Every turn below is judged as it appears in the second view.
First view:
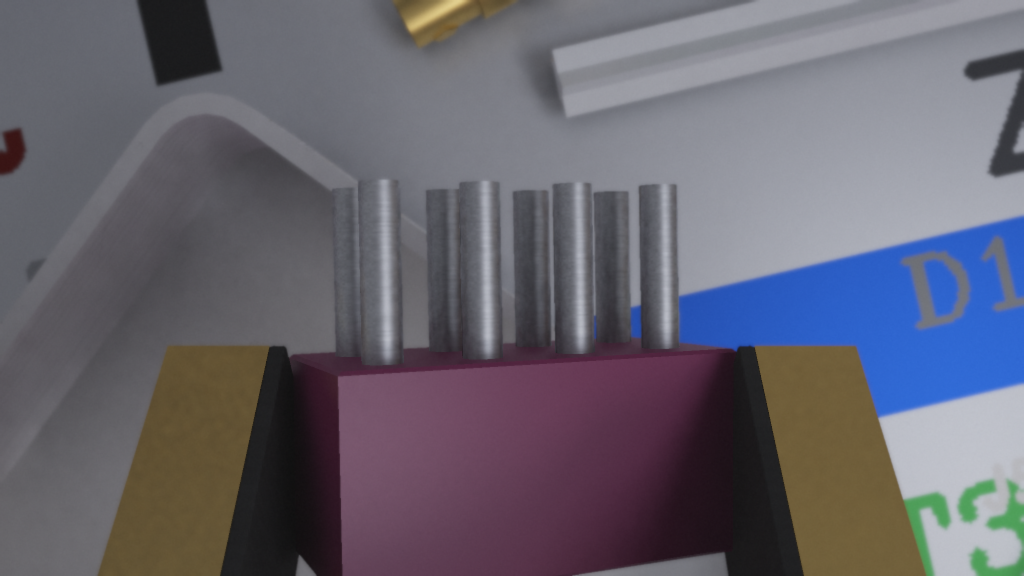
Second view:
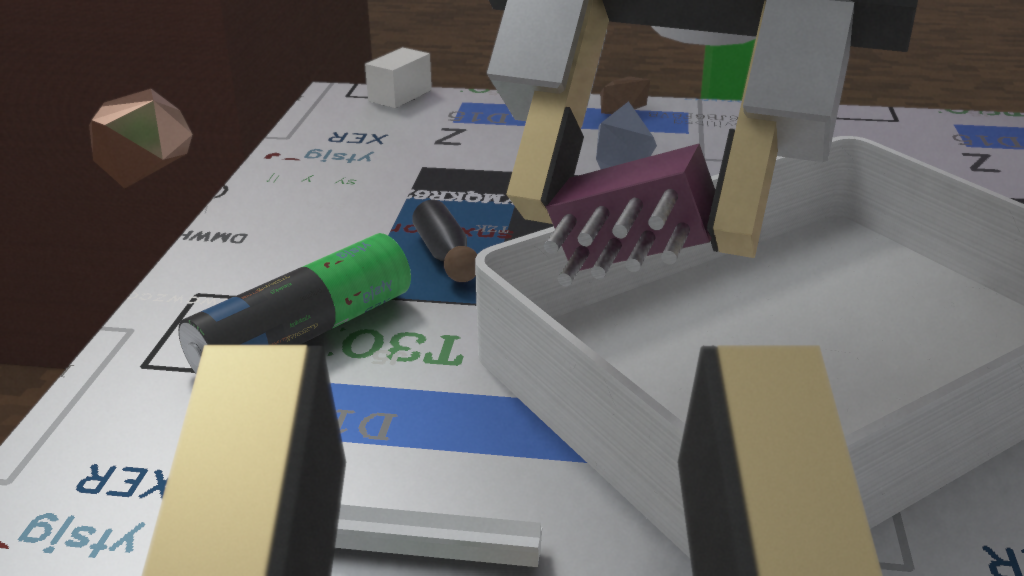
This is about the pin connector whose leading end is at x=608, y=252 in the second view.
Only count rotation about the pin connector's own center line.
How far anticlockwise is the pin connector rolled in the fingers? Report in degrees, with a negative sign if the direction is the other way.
23
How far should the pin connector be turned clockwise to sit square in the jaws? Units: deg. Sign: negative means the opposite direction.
23
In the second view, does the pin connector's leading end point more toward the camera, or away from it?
Toward
